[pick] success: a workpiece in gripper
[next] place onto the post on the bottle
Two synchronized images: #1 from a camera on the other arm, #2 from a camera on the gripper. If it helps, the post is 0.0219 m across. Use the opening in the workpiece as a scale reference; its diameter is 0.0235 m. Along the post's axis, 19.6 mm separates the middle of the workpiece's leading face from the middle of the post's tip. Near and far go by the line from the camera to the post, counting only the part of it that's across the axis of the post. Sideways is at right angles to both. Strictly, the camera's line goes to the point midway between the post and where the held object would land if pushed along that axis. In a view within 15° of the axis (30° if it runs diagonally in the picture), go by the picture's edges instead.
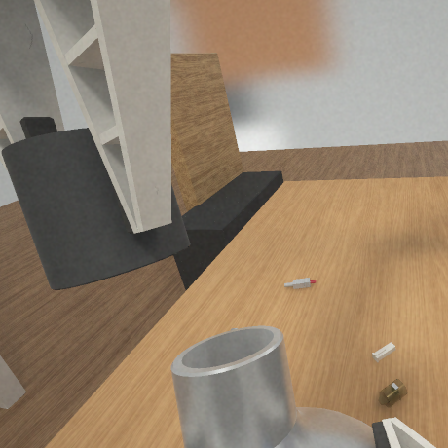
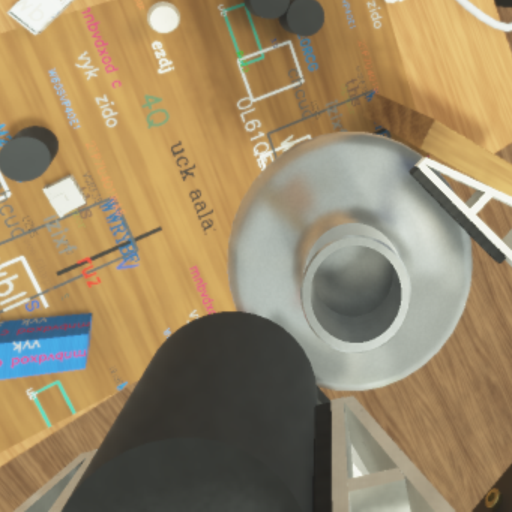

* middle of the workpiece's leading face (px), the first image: x=127, y=264
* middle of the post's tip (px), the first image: x=229, y=345
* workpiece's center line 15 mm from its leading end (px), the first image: x=106, y=199
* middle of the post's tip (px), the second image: x=356, y=293
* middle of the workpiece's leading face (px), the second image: x=229, y=399
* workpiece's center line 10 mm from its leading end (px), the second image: x=215, y=447
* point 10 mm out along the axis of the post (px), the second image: x=358, y=309
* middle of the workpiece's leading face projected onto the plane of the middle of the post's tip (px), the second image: x=250, y=349
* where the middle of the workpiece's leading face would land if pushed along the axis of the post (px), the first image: x=142, y=351
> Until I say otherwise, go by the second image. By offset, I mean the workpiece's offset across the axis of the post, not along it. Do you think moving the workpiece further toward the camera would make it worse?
No
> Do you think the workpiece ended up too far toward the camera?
No
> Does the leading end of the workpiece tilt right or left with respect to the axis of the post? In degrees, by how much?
3 degrees left
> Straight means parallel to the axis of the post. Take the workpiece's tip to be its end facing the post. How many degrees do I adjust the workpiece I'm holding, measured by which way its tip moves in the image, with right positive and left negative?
3°
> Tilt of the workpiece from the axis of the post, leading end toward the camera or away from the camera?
toward
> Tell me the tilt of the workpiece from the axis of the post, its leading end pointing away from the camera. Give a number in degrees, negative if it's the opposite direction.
-8
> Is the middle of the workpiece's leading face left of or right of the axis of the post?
left
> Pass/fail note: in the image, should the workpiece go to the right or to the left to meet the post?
To the right
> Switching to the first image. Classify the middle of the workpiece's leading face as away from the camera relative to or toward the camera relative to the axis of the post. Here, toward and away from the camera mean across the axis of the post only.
away
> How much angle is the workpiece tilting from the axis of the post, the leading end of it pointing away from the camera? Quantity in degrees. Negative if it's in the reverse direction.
4
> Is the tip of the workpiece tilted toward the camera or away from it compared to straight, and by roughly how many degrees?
Away from the camera, 4°
